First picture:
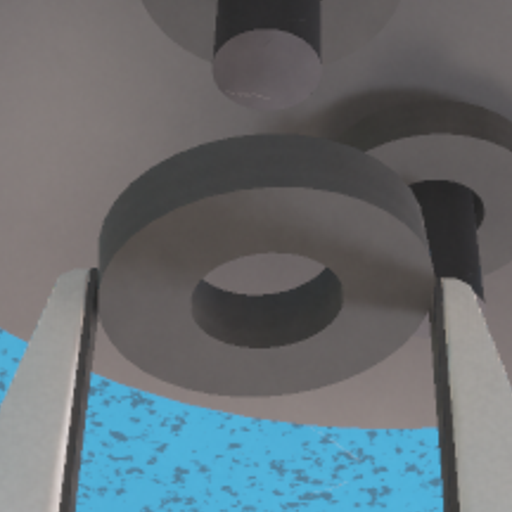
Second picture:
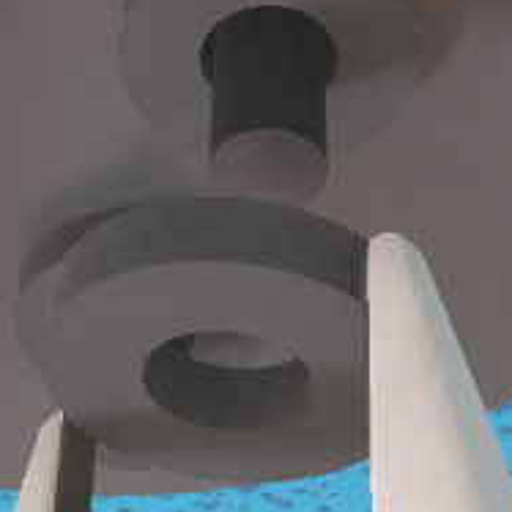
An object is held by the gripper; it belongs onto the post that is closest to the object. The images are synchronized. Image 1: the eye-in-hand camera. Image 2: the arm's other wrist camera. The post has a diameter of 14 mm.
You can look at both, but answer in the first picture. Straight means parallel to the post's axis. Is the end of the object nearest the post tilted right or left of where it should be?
left
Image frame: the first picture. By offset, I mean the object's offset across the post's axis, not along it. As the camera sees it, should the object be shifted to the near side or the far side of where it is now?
the near side
